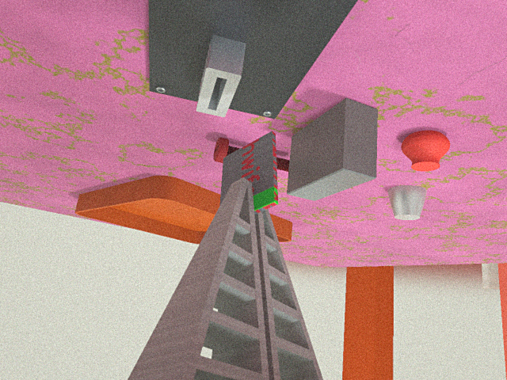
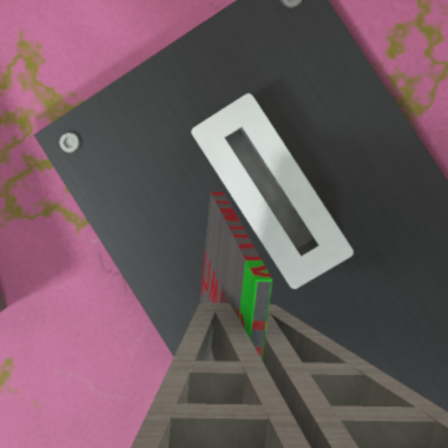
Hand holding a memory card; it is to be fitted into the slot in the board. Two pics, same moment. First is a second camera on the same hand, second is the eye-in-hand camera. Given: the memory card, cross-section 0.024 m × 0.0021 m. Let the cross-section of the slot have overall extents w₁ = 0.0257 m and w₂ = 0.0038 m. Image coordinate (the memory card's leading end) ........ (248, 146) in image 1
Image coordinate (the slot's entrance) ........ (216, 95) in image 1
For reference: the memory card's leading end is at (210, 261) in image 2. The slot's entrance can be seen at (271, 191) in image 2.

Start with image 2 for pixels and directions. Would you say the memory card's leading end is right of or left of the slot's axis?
left
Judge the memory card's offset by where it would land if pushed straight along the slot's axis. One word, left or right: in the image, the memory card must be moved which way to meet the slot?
right
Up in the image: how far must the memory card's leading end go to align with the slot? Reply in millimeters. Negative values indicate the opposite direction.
+10.7
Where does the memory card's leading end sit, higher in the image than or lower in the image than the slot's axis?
lower
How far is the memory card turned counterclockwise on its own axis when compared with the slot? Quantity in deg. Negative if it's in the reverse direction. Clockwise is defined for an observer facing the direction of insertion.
-36
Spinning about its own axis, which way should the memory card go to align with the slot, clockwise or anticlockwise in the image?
It should go anticlockwise.
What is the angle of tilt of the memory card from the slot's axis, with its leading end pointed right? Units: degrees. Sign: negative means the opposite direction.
-11
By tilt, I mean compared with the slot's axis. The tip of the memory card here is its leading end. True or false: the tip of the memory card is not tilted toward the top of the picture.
False
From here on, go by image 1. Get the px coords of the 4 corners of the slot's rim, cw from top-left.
(217, 77), (227, 79), (216, 110), (207, 108)
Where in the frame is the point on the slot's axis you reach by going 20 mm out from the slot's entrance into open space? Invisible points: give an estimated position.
(209, 141)
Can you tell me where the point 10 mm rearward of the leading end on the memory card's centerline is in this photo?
(248, 165)
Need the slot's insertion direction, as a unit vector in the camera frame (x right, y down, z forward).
[0.11, -0.95, 0.29]
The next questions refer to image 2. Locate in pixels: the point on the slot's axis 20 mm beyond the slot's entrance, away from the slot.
(278, 195)
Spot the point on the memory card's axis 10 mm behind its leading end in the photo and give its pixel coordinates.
(221, 288)
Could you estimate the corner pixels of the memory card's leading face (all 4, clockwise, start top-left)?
(210, 191), (223, 192), (210, 326), (197, 326)
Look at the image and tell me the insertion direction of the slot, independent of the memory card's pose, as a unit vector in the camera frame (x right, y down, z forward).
[0.19, -0.05, 0.98]
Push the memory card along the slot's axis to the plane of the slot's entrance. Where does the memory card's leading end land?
(211, 249)
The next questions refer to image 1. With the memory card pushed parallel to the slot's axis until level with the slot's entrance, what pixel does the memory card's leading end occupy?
(254, 99)
